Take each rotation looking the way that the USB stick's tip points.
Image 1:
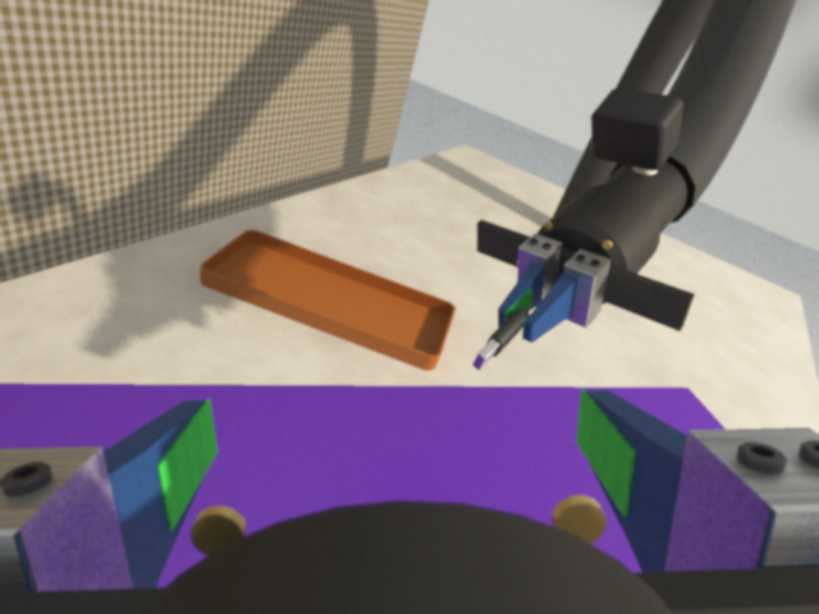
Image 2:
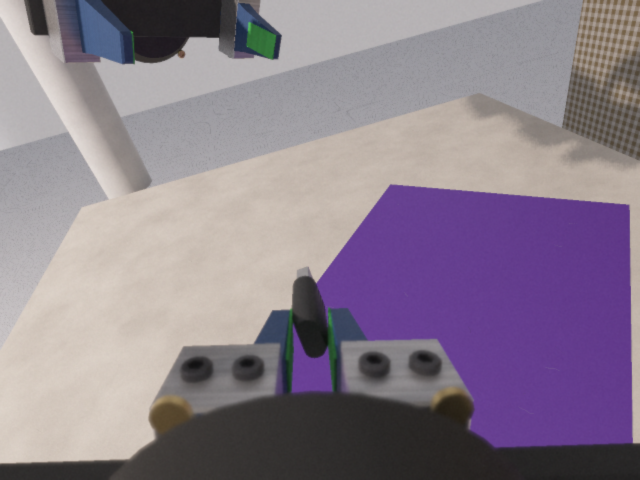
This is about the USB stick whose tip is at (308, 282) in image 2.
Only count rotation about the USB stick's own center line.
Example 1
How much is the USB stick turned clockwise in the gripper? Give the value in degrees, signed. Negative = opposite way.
-19
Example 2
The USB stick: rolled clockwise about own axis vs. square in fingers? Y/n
No
